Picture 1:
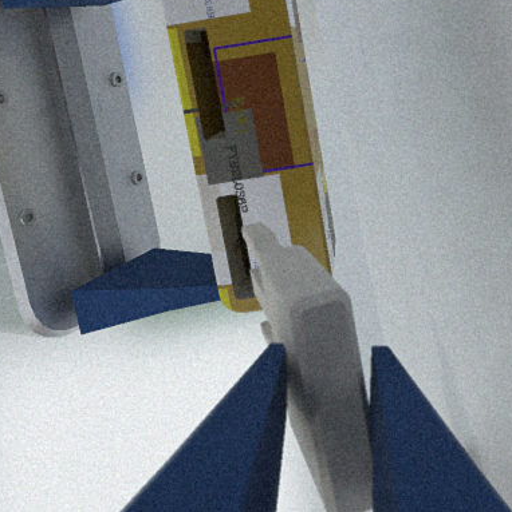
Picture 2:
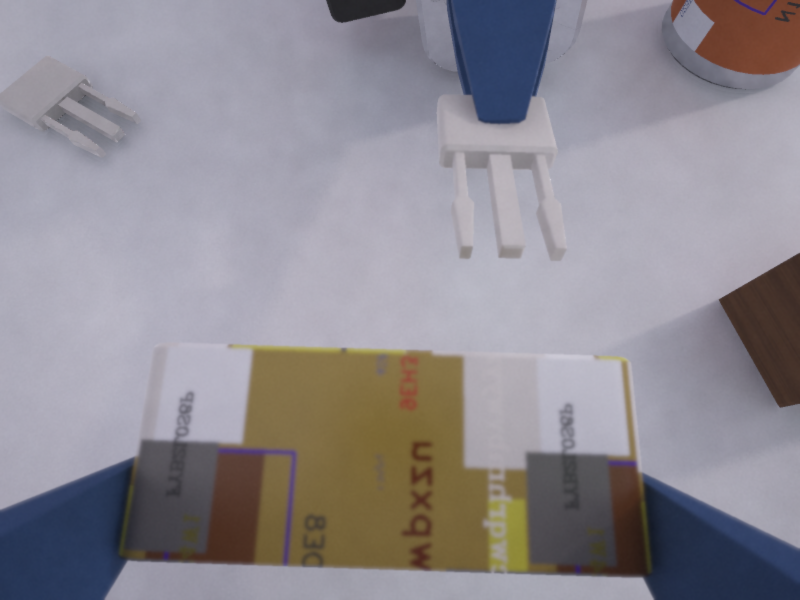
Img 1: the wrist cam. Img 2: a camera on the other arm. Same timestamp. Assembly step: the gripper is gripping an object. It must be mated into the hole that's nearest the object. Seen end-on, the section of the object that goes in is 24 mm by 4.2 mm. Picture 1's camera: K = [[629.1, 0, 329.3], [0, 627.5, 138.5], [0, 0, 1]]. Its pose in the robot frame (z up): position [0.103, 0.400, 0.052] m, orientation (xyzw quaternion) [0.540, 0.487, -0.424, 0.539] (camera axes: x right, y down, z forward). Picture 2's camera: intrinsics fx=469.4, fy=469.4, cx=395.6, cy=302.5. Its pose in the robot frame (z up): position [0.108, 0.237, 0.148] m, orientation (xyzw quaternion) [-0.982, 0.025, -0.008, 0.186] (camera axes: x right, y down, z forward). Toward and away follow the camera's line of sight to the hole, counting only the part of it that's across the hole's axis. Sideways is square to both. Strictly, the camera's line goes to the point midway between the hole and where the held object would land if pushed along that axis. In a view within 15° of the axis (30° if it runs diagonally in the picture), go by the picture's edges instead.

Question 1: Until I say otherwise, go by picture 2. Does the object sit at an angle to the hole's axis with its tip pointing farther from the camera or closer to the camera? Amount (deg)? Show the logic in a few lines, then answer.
Tip at (512, 253)
30 mm back along its center line: (497, 157)
If it were straight, that would be at (507, 127)
The difference has a component of 22.1 px farther from the camera
At about 2.48 px/mm, that's 22.1 / 2.48 = 8.9 mm
Its tail end leans asin(8.9 / 30) = 17° that way, so its tip points closer to the camera
Answer: 17 deg closer

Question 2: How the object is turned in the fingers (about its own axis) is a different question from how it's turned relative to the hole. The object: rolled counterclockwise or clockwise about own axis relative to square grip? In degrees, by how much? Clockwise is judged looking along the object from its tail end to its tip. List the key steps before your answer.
Across its tip, its midline runs from (460, 252) to (564, 254)
Square in the fingers, that would run from (459, 258) to (566, 248)
So it's rolled about 11° counterclockwise
Answer: 11 deg counterclockwise

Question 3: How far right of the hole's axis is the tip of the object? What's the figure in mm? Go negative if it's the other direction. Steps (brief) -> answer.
Tip at (512, 253), hole at (532, 358)
Gap along the axis ≈ 23.3 mm
Pushed straight in, it lands at (516, 365)
Its miss has a component of 16.3 px left
Scale that way ≈ 5.61 px/mm
Offset = 16.3 / 5.61 = 2.9 mm
Answer: -2.9

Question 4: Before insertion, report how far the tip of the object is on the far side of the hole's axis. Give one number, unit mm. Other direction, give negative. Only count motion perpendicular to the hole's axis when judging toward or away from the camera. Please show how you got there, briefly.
Picture 2: tip at (512, 253), hole at (532, 358)
Picture 1: tip at (262, 278), hole at (236, 247)
Let g be the gap along the axis, d the offset away from picture 2's camera, and s the offset to the right in picture 2
s ≈ -2.9 mm
In picture 2 it looks 21.7 mm out along the axis: 0.99 g - 0.15 d = 21.7
In picture 1 it looks 7.1 mm across the axis (right is positive): 0.93 d + 0.37 s = 7.1
Solving: g = 23.3 mm, d = 8.8 mm
Answer: 8.8
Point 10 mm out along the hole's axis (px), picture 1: (228, 263)
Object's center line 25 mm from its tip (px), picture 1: (291, 327)
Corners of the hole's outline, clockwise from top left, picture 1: (215, 197), (237, 193), (256, 297), (235, 300)
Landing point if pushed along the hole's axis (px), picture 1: (276, 239)
